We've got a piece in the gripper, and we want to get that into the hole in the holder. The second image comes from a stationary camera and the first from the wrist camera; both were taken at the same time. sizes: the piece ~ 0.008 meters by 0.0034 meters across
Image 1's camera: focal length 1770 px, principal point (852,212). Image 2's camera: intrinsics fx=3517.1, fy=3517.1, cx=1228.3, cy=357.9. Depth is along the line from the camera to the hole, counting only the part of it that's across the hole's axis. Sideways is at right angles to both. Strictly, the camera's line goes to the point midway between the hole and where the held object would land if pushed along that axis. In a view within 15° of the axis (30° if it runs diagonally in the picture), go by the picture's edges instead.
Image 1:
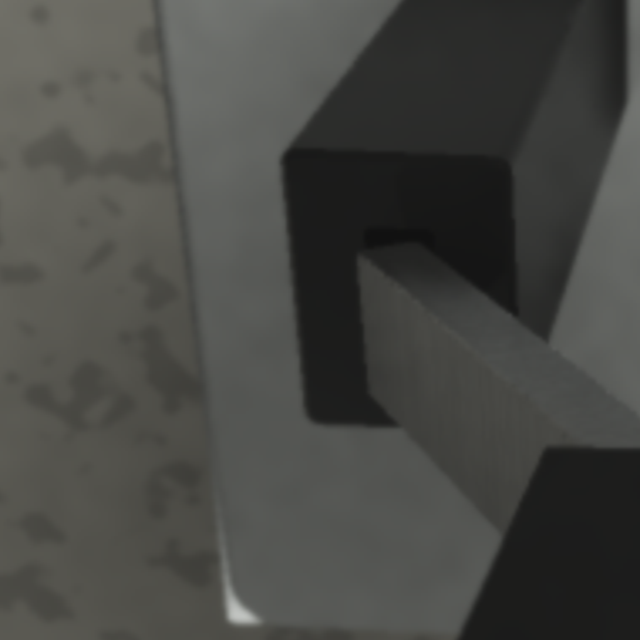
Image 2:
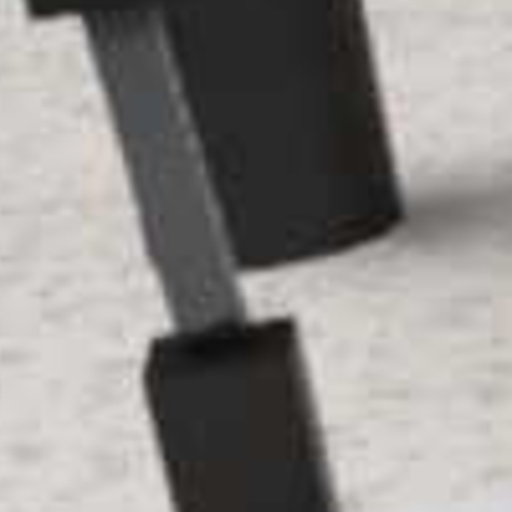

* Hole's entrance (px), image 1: (403,298)
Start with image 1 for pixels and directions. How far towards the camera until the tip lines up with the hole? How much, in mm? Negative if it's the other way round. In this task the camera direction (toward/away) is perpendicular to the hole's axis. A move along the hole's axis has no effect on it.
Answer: 0
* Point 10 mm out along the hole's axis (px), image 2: (199,265)
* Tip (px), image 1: (393,317)
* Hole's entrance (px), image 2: (218,345)
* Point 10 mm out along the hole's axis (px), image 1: (355,392)
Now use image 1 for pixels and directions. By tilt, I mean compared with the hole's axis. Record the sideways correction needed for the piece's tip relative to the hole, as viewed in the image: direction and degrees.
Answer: Right, 24°
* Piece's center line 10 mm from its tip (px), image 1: (458,377)
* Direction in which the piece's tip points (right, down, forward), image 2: [0.31, 0.95, -0.09]
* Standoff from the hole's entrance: 2 mm
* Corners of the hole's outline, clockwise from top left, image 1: (363,226), (433,229), (442,368), (374,365)
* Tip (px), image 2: (213,327)
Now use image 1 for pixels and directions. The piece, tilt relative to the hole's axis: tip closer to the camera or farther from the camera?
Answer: Farther
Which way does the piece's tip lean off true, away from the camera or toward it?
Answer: Away
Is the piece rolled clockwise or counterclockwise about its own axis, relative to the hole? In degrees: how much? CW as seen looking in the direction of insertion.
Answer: 0 deg
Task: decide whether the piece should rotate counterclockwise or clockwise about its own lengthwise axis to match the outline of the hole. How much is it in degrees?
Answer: 0 deg
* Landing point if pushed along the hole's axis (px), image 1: (403,297)
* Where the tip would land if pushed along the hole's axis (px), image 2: (218,345)
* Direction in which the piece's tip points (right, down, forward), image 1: [-0.52, -0.24, 0.82]
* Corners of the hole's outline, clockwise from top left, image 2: (182,344), (257,332), (255,346), (180,358)
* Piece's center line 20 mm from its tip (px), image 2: (163,161)
